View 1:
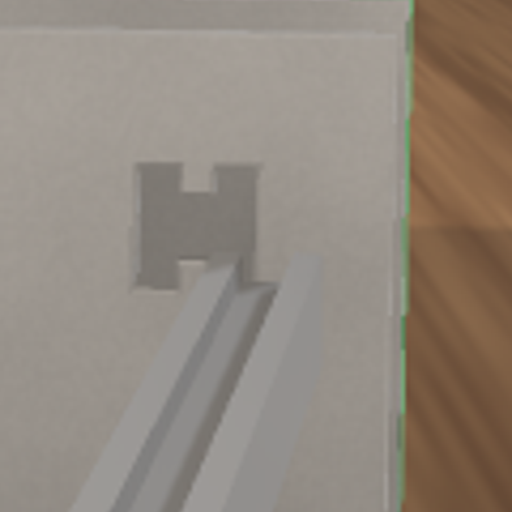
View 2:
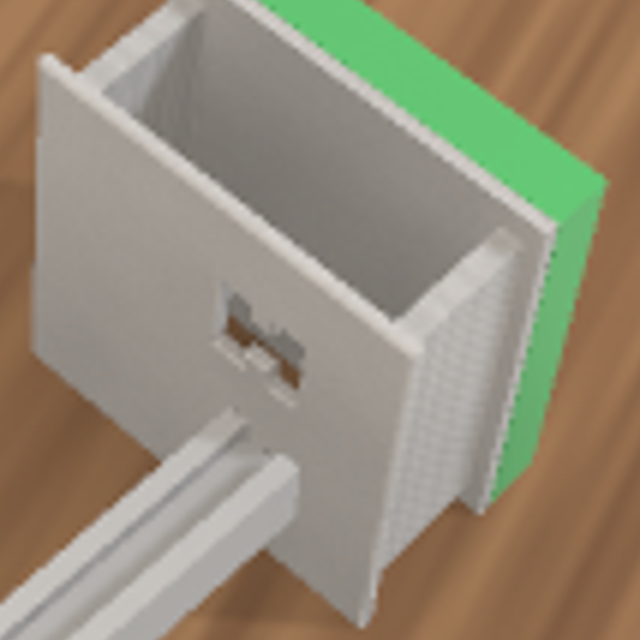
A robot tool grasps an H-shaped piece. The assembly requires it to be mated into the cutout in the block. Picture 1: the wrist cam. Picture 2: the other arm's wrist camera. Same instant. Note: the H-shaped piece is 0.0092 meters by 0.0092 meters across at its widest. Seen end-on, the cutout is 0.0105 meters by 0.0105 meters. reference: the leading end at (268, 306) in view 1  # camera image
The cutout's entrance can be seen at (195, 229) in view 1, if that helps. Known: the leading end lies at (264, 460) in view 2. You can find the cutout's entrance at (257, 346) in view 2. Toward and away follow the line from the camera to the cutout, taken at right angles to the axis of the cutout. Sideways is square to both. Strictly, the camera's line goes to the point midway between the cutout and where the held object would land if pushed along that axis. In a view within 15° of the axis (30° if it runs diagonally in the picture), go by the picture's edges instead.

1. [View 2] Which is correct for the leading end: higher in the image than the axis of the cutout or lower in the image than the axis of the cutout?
Lower
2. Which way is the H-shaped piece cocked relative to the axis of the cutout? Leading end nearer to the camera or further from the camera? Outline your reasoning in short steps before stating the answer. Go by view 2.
If it were straight, the H-shaped piece would be seen about 65° from end-on
It's seen about 69° from end-on
Its back end leans 69 - 65 = 4° further from the camera, so its leading end points nearer to the camera
Answer: Nearer
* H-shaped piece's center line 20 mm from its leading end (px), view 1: (220, 415)
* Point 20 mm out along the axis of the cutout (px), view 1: (151, 305)
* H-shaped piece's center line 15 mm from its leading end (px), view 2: (150, 560)
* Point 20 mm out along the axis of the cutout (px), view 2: (112, 474)
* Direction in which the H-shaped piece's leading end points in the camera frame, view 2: [0.72, -0.55, 0.42]
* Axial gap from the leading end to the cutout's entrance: 6.8 mm
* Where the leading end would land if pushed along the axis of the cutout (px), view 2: (311, 416)
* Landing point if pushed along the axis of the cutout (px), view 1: (278, 280)
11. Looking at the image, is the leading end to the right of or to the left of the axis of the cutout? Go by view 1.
Right
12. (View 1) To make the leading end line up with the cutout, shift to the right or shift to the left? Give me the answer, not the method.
Left
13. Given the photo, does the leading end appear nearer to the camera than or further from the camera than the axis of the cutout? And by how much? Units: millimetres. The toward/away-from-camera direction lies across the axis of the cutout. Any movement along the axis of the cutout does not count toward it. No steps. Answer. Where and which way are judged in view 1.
0.8 mm further
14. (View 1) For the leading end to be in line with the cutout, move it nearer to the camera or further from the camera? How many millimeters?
0.8 mm nearer
